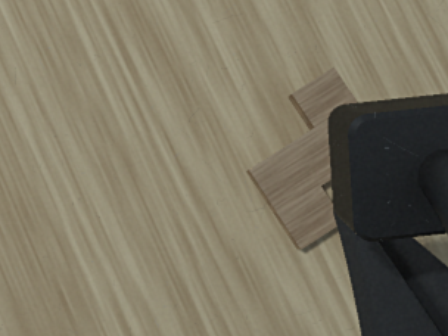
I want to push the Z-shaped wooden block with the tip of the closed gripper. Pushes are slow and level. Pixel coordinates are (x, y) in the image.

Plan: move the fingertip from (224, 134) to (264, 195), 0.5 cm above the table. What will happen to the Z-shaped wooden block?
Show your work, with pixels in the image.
In the image, it goes mostly down.
The center of mass is at (315, 157).
The push's line passes left of the center of mass.
Pushing down, left of the center of mass, turns it counterclockwise.
Answer: It slides, and turns counterclockwise by about 30° (seen from above).
